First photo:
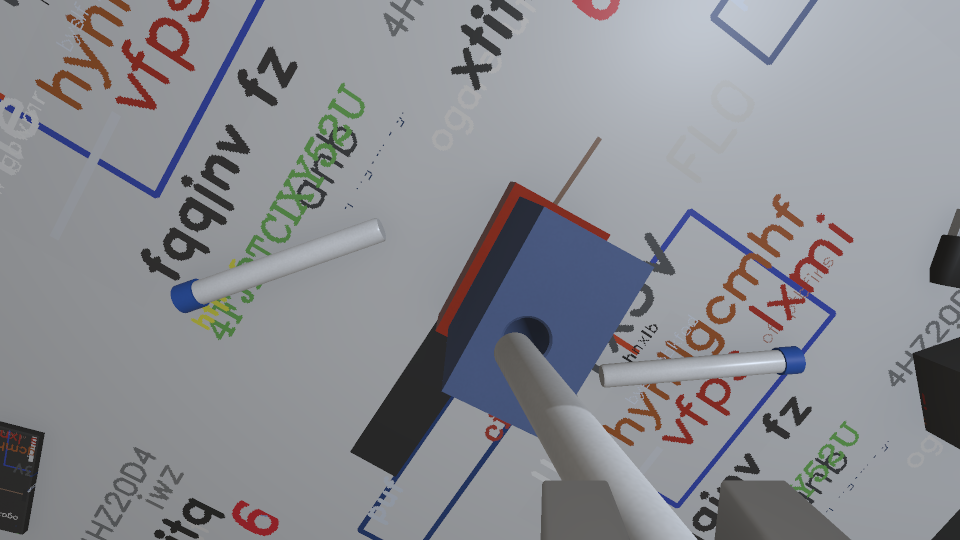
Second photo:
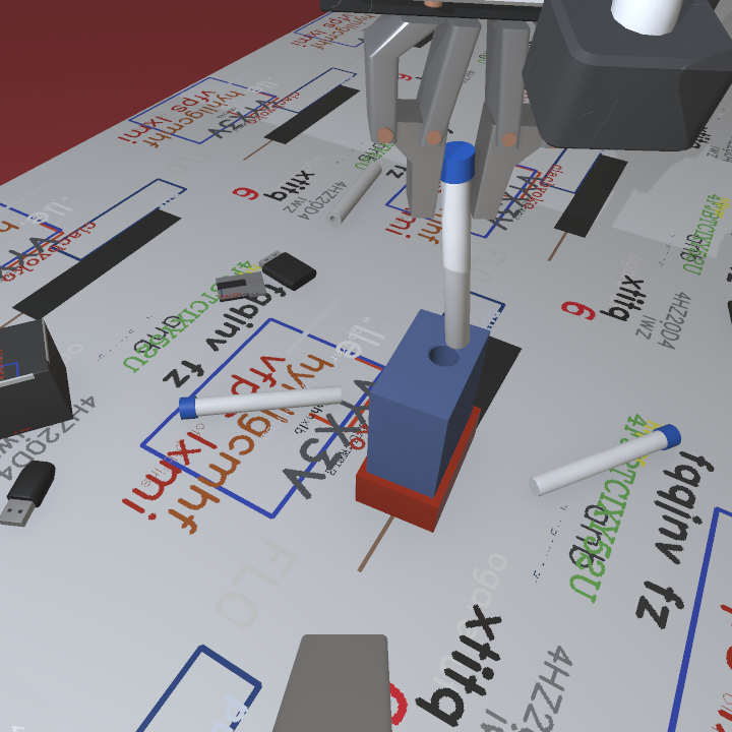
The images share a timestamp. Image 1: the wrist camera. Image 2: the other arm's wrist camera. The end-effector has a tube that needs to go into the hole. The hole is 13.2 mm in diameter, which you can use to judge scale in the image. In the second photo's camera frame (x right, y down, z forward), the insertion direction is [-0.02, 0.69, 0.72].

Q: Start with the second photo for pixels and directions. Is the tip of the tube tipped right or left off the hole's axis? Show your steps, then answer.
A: Tip at [457, 341]
50 mm back along its center line: [456, 249]
If it were straight, that would be at [474, 246]
The difference has a component of 17.1 px left
At about 2.66 px/mm, that's 17.1 / 2.66 = 6.4 mm
Its tail end leans asin(6.4 / 50) = 7° that way, so its tip points right
Answer: Right

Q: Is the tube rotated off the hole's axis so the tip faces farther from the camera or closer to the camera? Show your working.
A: If it were straight, the tube would be seen about 47° from end-on
It's seen about 44° from end-on
Its tail end leans 47 - 44 = 3° closer to the camera, so its tip points farther from the camera
Answer: Farther
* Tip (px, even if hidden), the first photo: [512, 350]
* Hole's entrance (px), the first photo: [526, 340]
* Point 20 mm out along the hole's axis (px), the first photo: [537, 369]
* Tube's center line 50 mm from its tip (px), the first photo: [584, 454]
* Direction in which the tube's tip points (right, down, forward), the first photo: [-0.18, -0.19, 0.97]
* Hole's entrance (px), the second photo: [444, 354]
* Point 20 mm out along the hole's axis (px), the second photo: [449, 321]
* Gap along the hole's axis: 8.7 mm
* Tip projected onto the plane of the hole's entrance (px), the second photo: [454, 355]
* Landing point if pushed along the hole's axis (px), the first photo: [509, 339]
